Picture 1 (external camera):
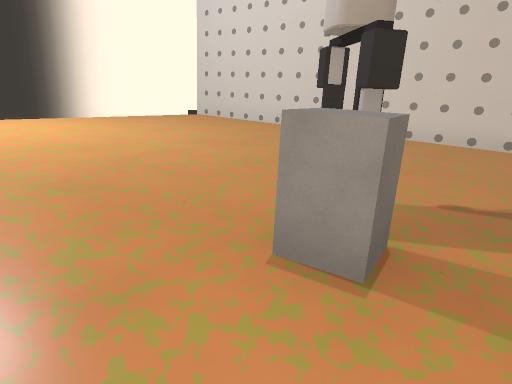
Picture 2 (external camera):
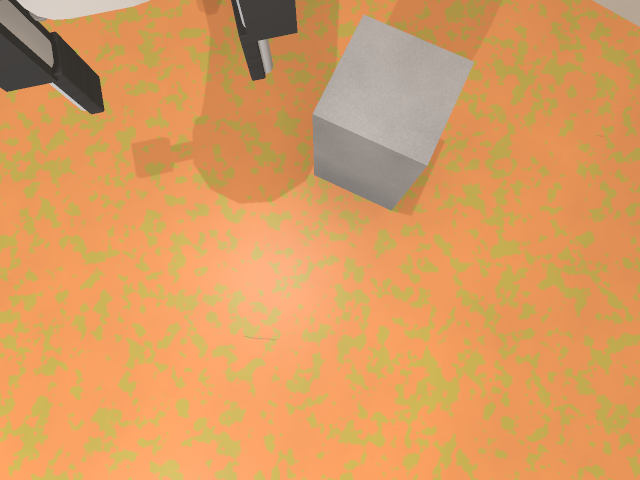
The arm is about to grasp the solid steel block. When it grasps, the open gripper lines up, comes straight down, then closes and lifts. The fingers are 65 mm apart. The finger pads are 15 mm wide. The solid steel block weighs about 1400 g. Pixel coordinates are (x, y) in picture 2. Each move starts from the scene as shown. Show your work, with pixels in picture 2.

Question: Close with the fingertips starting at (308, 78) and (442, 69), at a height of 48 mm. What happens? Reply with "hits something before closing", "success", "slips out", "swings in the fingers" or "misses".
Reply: Way in: clear.
The fingers overlap it by 28 mm from their tips.
They meet a corner or a slope.
That's too steep for friction to hold.
Answer: slips out

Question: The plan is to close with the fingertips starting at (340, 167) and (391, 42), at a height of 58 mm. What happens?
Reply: Way in: clear.
The fingers overlap it by 18 mm from their tips.
Width at the pads: 49 mm
Once gripped, the pads press on it head-on.
Weight: about 1400 g
Center of mass: (379, 128), 9 mm horizontally from the middle of where it's gripped
The pads can hold that.
Answer: It's held firmly, and lifts cleanly.

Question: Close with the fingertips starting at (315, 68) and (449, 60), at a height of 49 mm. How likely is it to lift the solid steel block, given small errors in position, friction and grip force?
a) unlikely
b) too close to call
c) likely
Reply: Way in: clear.
The fingers overlap it by 27 mm from their tips.
They meet a corner or a slope.
That's too steep for friction to hold.
Answer: a
